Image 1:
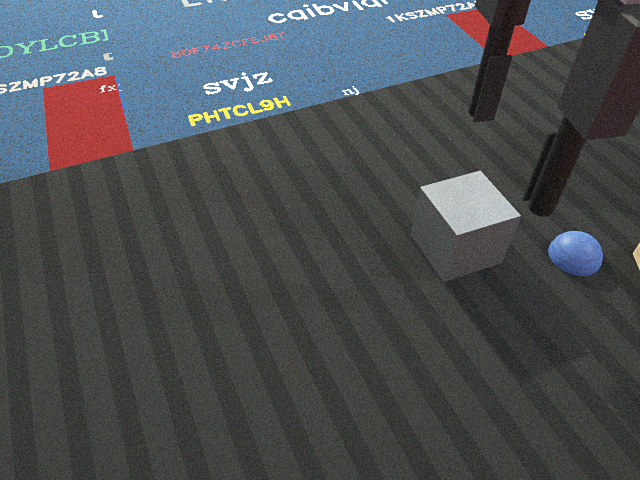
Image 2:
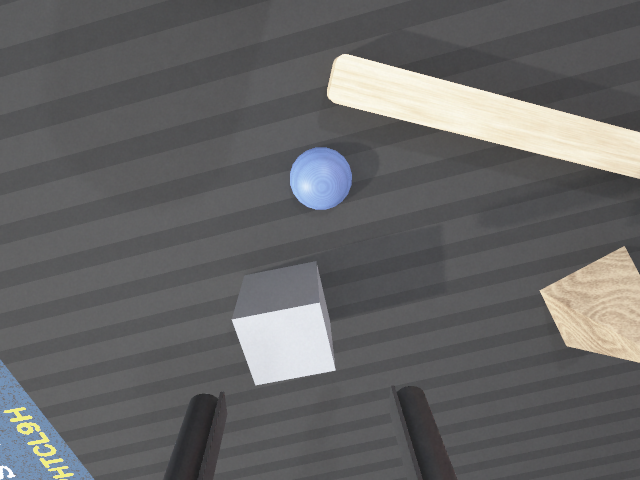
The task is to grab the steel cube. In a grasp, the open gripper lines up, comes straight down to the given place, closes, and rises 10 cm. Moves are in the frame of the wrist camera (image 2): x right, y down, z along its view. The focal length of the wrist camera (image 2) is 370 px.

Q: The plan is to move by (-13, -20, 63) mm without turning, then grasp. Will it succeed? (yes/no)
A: yes

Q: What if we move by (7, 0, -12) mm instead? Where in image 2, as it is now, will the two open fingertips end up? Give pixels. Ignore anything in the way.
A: (238, 418) and (417, 411)

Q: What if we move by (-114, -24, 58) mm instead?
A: (35, 307) and (152, 304)
